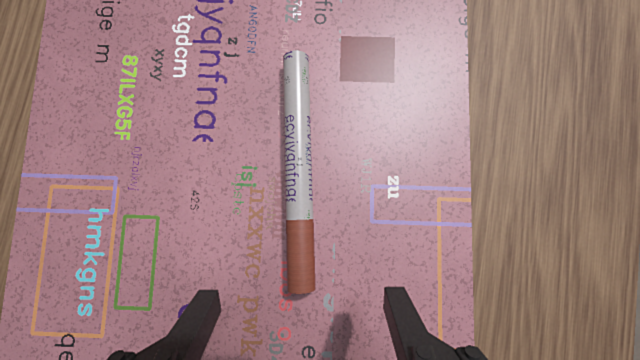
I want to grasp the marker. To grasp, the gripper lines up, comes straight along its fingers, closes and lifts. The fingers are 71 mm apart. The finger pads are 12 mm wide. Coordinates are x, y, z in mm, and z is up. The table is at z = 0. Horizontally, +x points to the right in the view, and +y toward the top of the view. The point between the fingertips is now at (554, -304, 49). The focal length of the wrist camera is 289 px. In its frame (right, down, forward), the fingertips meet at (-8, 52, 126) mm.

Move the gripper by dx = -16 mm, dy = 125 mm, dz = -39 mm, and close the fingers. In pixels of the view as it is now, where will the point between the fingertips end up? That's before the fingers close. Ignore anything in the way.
(281, 69)

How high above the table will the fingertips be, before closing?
10 mm

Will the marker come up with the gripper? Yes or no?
Yes

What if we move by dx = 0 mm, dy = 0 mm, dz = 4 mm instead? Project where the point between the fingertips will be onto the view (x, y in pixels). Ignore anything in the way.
(300, 302)

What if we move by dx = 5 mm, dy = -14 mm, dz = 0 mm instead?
(312, 332)
